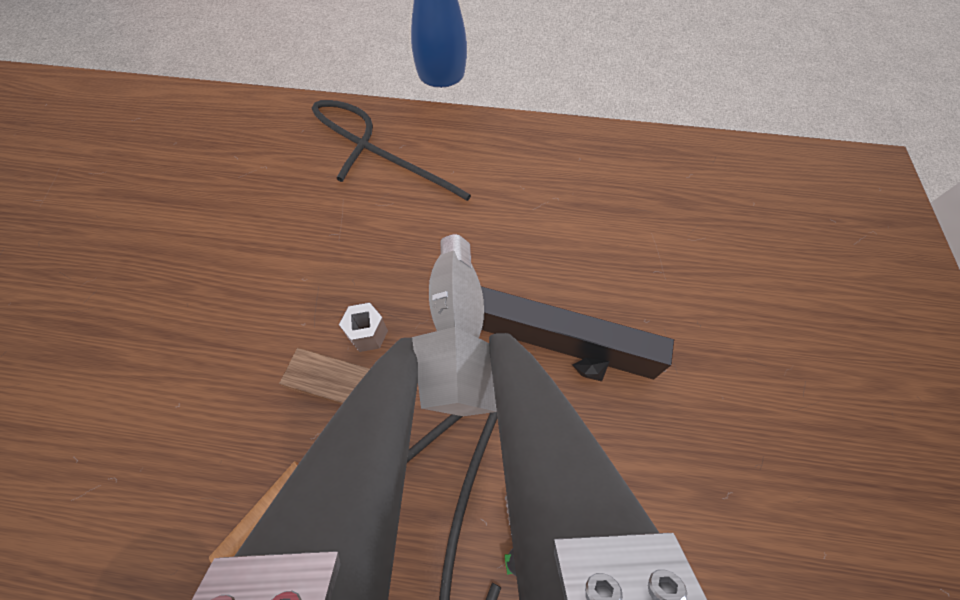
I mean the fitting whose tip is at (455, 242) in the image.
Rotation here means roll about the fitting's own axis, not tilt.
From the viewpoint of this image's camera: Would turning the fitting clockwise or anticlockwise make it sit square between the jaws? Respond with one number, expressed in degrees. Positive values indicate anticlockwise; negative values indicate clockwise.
-31

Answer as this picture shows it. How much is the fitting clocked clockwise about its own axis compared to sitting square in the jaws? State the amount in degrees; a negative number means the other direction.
-31

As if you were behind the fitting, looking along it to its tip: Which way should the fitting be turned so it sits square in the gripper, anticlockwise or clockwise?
clockwise

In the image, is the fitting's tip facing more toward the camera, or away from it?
away

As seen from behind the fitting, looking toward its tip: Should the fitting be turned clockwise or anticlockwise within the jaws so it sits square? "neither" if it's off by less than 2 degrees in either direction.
clockwise
